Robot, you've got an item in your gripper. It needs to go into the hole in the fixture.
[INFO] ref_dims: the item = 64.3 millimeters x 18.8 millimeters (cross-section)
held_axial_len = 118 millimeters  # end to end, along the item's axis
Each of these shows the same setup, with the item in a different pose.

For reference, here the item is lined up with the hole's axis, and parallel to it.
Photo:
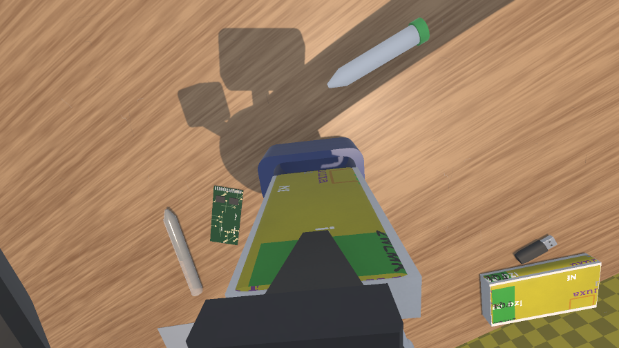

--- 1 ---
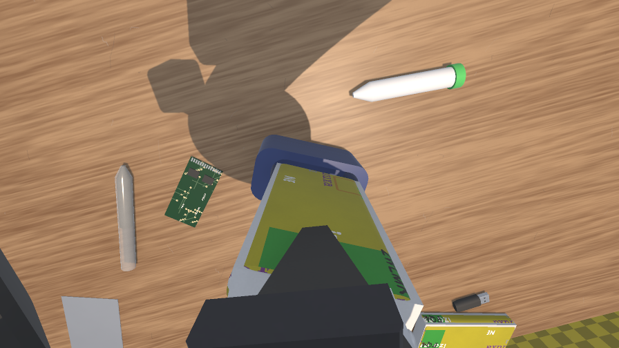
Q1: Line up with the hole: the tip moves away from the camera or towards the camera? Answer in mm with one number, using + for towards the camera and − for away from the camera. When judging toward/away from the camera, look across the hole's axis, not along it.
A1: -0.1
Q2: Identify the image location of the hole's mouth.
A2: (315, 180)
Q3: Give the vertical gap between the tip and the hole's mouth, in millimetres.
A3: 4.7 mm

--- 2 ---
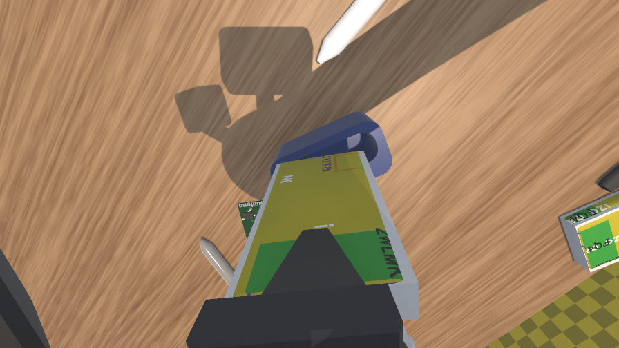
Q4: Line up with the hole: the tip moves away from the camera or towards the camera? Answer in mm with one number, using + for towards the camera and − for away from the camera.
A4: 2.9
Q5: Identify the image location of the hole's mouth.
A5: (332, 161)
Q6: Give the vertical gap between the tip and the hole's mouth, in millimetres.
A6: 2.7 mm

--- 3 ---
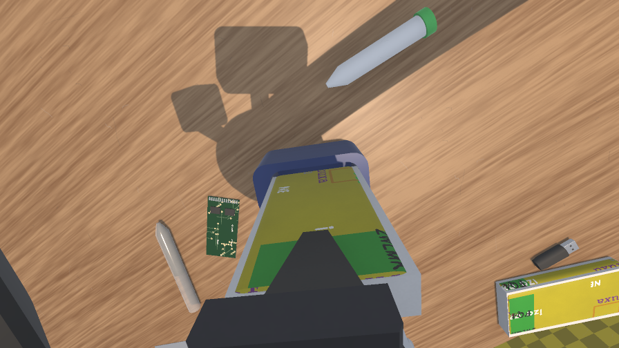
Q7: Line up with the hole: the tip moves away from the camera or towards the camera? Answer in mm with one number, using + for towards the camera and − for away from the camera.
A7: 0.0
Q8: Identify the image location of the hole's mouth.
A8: (315, 180)
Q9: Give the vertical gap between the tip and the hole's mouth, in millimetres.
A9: 2.6 mm

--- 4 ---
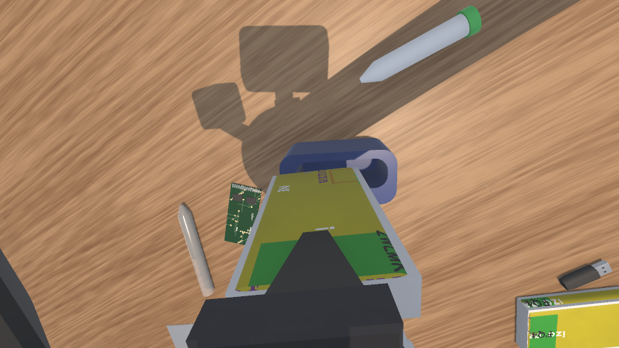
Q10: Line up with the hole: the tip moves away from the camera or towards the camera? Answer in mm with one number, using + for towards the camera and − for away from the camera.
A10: 4.4
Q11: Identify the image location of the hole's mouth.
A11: (341, 175)
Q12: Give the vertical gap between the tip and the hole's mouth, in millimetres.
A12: 3.8 mm

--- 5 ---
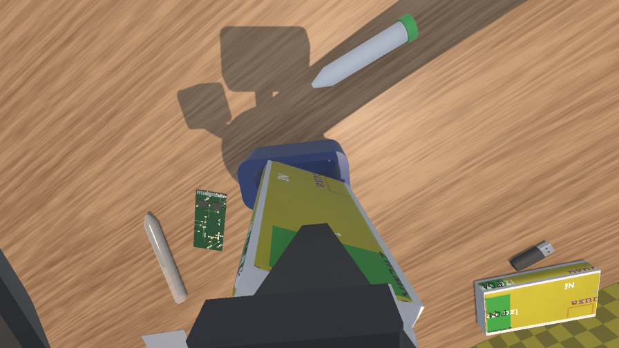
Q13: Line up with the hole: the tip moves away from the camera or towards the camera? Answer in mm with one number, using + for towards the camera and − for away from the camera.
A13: -0.7
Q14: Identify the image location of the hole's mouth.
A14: (297, 177)
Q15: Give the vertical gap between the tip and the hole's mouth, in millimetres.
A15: 11.3 mm

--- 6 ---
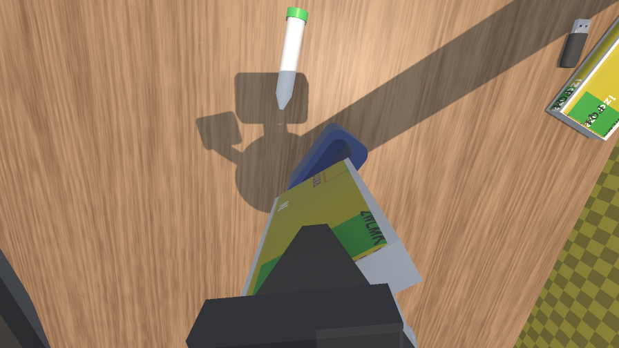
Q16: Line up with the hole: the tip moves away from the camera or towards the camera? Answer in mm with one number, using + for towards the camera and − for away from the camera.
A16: -5.2
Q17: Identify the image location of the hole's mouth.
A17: (324, 171)
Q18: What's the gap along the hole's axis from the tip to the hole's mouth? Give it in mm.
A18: Can't tell exactly at this size: roughly 39 to 66 mm. A closer look would settle it.

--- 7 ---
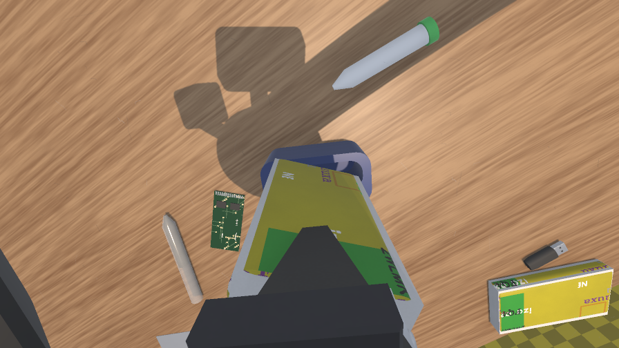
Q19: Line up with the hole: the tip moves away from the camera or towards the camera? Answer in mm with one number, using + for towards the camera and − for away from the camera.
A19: -5.5
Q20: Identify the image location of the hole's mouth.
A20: (319, 178)
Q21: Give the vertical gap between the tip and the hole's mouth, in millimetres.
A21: 12.9 mm
